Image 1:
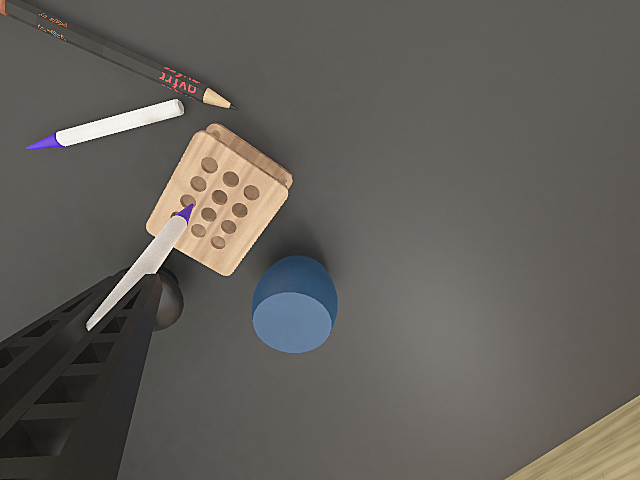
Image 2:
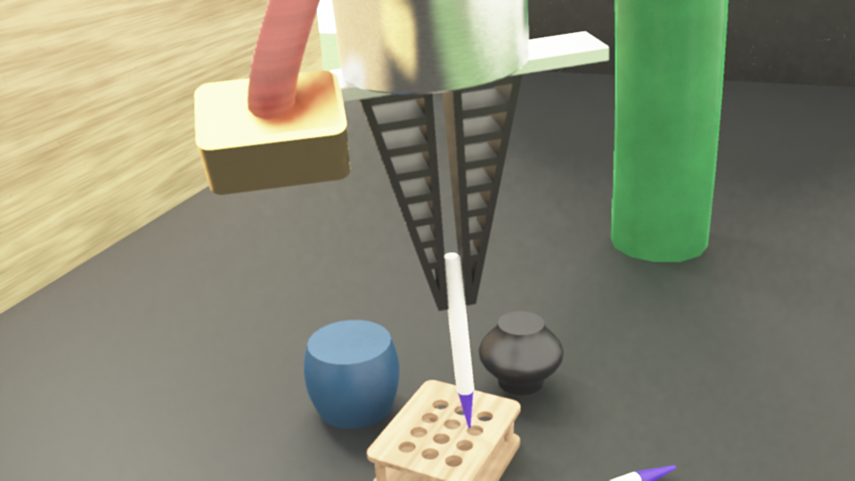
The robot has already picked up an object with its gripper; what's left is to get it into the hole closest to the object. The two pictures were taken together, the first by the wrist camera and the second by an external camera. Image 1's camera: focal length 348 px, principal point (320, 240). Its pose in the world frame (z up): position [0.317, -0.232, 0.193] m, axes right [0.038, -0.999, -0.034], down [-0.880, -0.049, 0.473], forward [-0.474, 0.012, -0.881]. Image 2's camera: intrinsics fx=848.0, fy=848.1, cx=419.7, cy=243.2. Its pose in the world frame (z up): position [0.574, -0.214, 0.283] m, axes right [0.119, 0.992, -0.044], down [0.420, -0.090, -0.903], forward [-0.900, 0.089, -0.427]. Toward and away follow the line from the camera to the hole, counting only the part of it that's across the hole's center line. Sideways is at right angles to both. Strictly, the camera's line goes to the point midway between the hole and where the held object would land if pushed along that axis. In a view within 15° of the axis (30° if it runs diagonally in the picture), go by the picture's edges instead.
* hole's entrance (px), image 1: (188, 201)
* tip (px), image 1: (192, 204)
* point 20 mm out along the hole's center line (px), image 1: (172, 217)
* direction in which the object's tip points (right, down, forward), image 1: [-0.03, -0.48, 0.88]
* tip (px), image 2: (469, 427)
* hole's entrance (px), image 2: (475, 430)
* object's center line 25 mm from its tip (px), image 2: (464, 384)
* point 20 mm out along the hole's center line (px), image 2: (474, 396)
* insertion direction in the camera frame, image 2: [0.04, 0.90, 0.43]
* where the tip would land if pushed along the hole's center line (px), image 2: (469, 429)
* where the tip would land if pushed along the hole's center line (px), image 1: (193, 203)
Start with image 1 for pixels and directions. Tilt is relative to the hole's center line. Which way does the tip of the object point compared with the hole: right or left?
Left
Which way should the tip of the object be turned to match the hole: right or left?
Right
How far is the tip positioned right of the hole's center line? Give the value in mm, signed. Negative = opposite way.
2.5
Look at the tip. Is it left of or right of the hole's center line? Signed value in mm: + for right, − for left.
2.5
